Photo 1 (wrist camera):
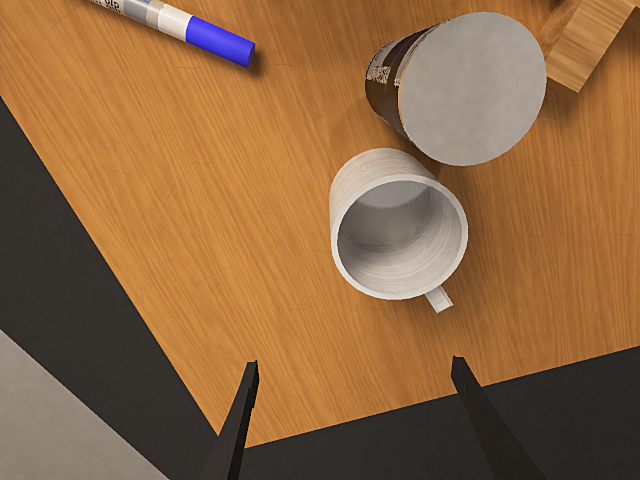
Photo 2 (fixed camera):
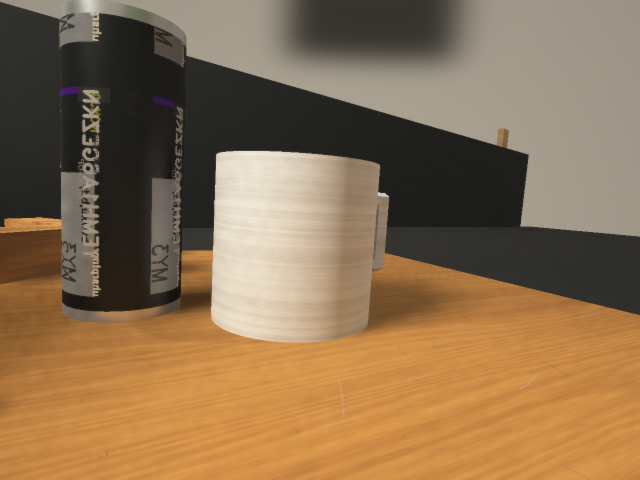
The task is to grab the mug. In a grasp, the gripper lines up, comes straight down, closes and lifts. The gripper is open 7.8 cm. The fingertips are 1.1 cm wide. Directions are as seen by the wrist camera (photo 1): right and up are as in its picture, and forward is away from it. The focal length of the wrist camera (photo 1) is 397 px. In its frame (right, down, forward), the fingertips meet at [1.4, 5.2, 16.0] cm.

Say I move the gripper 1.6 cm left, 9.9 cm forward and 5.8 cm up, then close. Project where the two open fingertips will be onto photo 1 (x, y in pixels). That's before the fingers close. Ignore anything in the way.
[257, 232] and [376, 229]

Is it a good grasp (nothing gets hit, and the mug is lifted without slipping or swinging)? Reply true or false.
true
